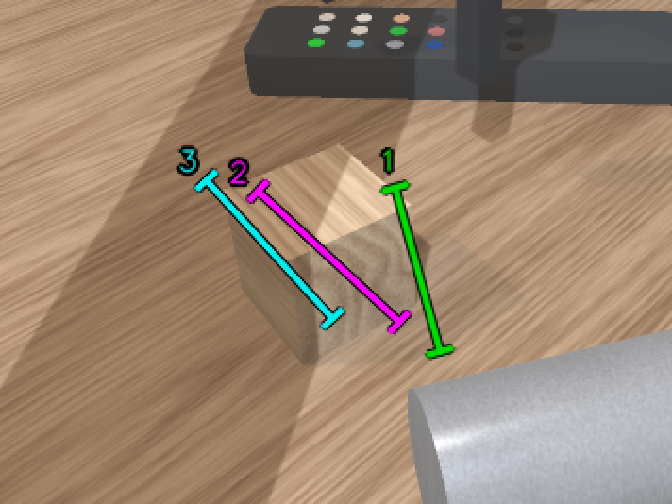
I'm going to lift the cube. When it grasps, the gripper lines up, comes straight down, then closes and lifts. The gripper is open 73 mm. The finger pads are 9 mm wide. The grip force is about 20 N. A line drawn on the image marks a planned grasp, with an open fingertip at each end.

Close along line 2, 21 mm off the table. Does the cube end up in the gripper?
Yes.
